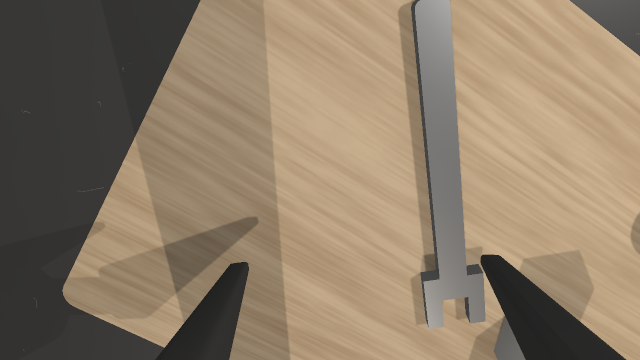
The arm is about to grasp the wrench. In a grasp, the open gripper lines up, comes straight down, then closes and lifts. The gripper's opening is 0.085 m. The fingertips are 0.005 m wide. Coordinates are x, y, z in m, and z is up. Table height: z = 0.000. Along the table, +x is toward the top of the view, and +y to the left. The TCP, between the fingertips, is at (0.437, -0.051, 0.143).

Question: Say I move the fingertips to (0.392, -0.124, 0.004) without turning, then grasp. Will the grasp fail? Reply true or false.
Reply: false

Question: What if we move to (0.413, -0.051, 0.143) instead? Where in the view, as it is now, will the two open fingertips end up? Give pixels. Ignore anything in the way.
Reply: (252, 316) and (471, 309)
